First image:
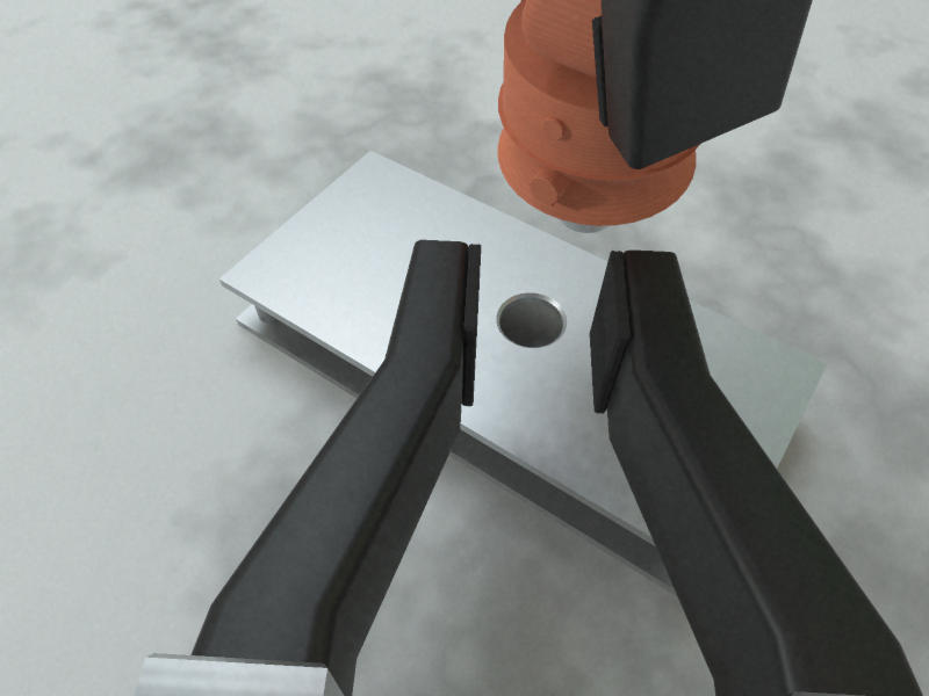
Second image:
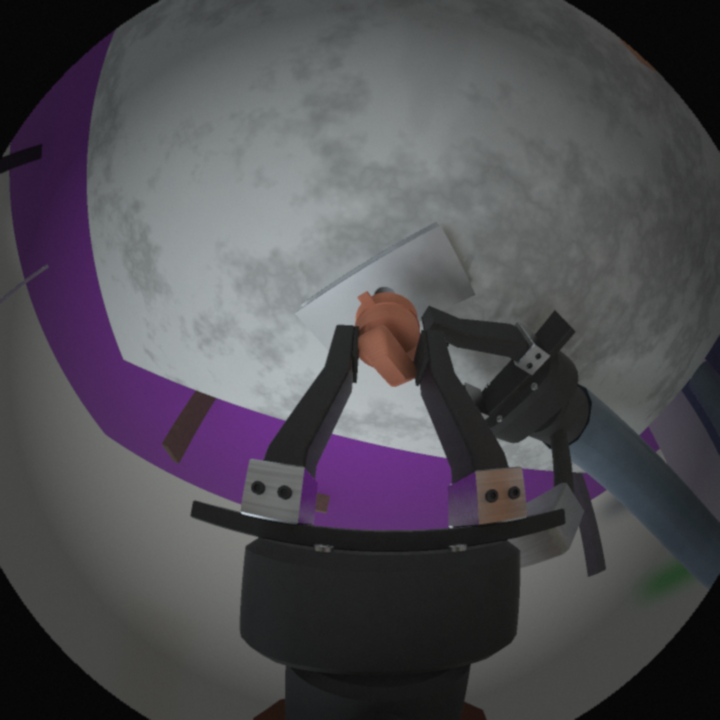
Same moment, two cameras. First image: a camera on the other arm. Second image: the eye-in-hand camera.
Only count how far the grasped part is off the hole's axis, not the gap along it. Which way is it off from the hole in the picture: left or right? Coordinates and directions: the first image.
Right

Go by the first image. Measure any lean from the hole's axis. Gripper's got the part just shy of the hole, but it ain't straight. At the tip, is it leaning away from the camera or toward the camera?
Away

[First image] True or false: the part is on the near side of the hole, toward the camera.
False

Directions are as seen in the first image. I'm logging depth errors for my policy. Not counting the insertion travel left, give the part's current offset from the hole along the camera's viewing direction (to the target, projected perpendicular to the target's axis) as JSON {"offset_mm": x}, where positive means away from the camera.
{"offset_mm": 3}

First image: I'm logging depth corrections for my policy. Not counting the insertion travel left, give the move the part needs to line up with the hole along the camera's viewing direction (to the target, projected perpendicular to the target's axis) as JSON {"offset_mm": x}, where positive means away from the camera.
{"offset_mm": -3}
